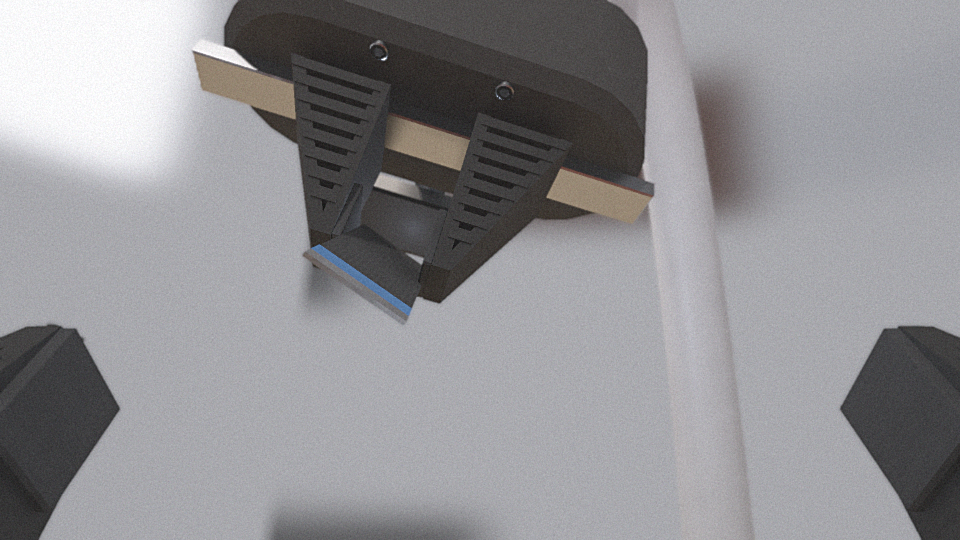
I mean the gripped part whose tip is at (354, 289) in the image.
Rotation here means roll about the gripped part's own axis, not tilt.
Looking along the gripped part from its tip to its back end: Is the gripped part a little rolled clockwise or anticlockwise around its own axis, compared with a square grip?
Clockwise
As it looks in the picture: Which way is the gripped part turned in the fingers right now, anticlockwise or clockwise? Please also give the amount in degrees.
19.1° clockwise
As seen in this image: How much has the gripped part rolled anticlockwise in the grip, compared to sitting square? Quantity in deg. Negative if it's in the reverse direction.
-19.1
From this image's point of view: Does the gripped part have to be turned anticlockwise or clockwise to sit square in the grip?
Anticlockwise
